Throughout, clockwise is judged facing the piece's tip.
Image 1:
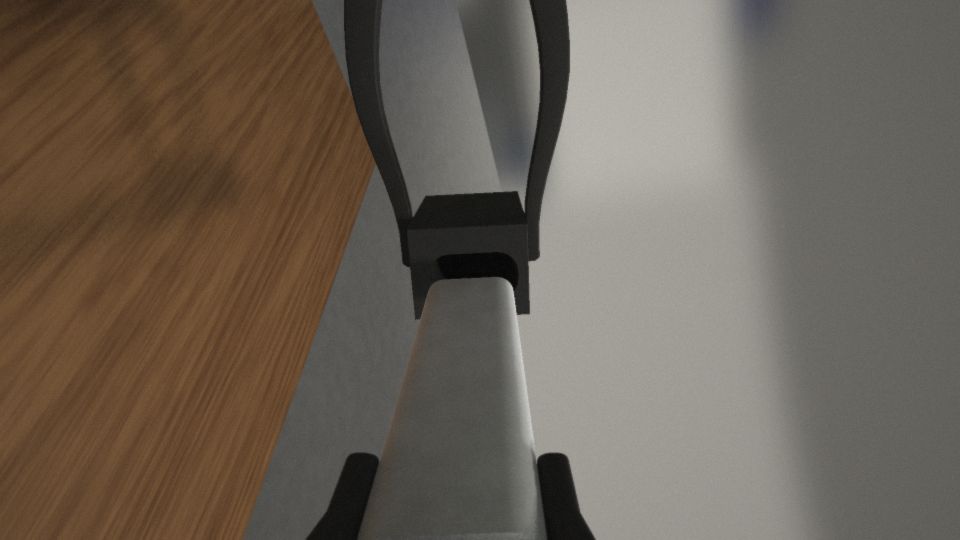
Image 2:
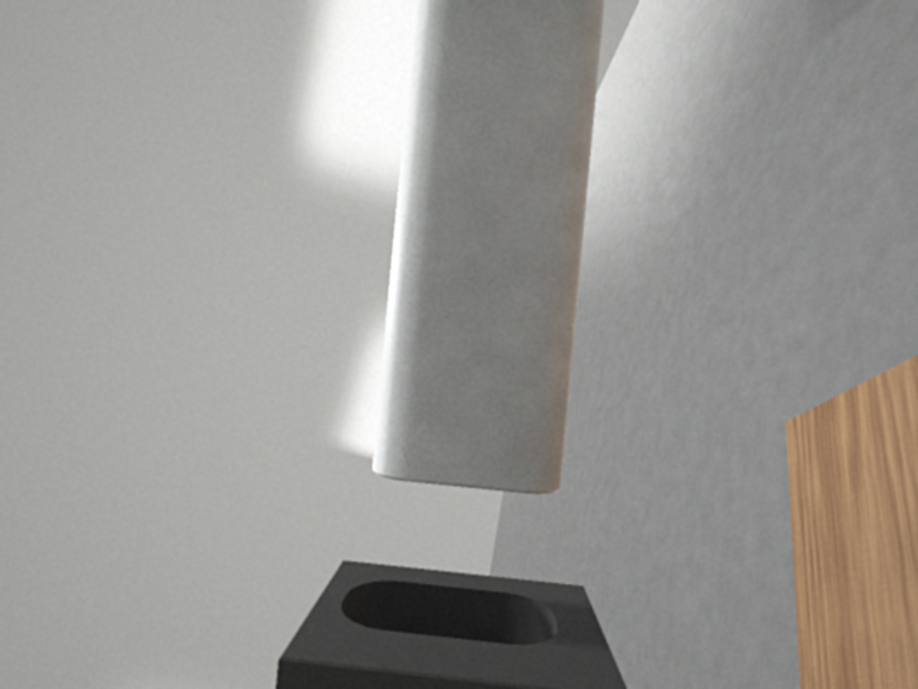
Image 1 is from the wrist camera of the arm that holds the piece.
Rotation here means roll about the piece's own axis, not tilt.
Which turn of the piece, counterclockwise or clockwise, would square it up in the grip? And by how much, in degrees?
counterclockwise, 3°
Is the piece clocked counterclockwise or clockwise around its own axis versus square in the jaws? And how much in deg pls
clockwise, 3°
